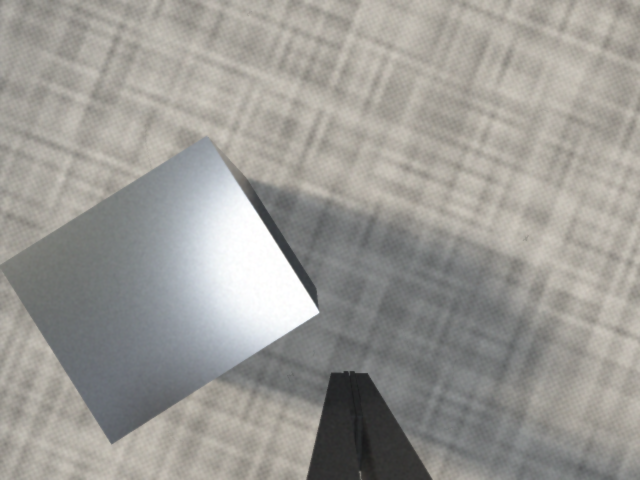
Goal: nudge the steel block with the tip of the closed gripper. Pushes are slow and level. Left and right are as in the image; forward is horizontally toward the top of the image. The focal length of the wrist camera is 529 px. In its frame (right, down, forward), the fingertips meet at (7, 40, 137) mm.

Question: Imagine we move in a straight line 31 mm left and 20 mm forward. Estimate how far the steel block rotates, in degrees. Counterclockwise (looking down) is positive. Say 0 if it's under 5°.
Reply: -10
